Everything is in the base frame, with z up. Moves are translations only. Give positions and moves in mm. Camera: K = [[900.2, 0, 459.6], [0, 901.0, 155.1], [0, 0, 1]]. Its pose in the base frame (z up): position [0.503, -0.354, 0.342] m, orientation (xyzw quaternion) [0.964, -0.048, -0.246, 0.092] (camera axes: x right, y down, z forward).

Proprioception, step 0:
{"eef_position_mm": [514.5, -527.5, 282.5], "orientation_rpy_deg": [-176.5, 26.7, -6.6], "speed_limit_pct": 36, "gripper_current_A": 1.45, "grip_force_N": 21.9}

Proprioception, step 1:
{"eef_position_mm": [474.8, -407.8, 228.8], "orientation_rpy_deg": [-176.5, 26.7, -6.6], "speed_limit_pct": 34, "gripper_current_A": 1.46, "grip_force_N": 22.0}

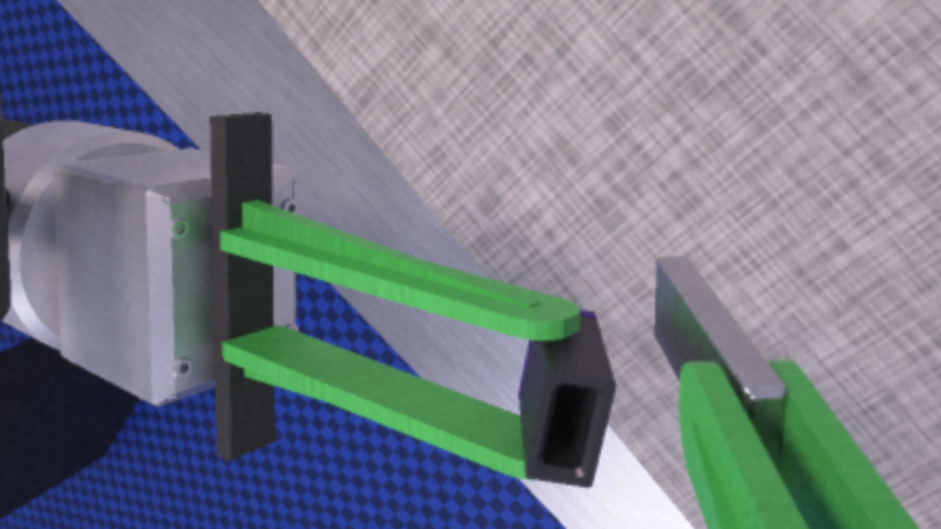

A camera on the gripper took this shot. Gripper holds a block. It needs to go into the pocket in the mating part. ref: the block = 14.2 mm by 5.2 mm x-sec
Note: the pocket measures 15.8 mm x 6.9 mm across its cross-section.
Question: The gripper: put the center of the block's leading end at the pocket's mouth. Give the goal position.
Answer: [456.9, -430.6, 234.3]
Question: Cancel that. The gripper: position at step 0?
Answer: [514.5, -527.5, 282.5]
